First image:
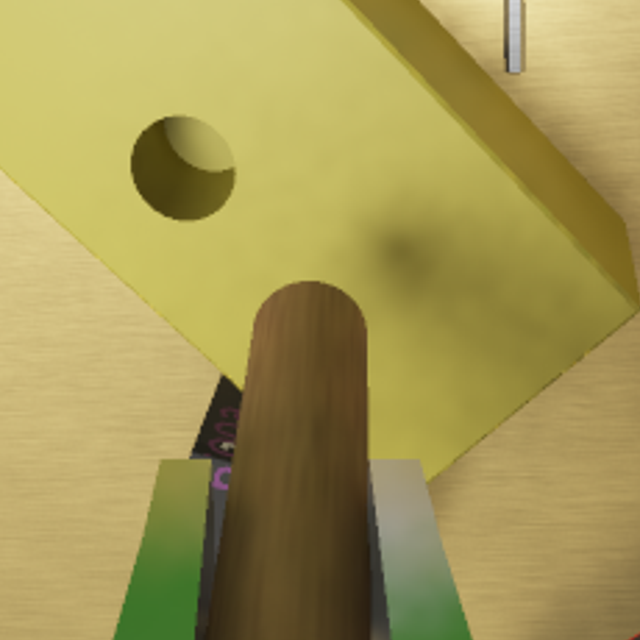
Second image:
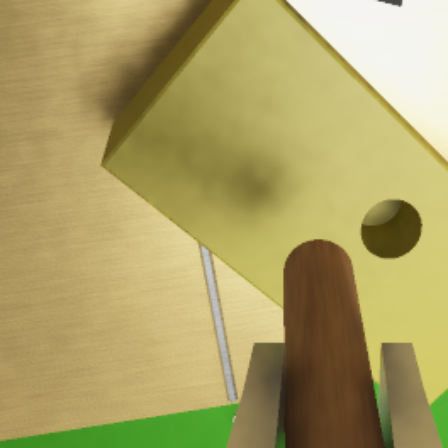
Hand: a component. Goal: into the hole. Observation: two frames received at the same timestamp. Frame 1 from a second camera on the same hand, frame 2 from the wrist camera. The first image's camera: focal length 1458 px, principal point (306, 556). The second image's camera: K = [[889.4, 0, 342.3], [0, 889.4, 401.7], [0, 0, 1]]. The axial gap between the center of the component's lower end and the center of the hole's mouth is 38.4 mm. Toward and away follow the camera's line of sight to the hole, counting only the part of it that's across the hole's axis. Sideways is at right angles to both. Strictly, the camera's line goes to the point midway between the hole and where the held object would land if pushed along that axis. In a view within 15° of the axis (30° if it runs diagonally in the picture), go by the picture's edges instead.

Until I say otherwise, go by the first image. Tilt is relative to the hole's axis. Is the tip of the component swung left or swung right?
It's swung left.

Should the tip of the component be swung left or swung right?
It should be swung right.

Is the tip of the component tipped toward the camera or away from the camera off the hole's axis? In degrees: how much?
Away, 2 degrees

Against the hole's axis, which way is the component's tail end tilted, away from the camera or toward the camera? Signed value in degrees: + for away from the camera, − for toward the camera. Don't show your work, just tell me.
-2
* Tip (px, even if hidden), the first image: (310, 332)
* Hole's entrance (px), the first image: (182, 169)
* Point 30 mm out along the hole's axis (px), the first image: (136, 244)
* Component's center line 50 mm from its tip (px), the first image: (294, 554)
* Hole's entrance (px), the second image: (391, 229)
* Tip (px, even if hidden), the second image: (318, 270)
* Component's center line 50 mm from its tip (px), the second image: (330, 406)
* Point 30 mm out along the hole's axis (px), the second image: (419, 279)
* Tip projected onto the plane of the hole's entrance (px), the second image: (297, 206)
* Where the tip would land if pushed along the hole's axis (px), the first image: (341, 222)
